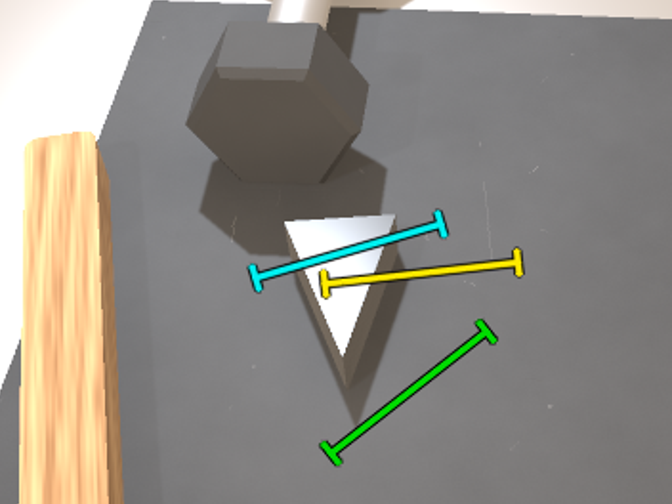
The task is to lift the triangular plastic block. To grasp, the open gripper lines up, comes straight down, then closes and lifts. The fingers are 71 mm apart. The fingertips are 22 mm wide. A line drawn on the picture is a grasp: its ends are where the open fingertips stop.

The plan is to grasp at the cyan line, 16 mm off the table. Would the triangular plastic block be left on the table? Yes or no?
No
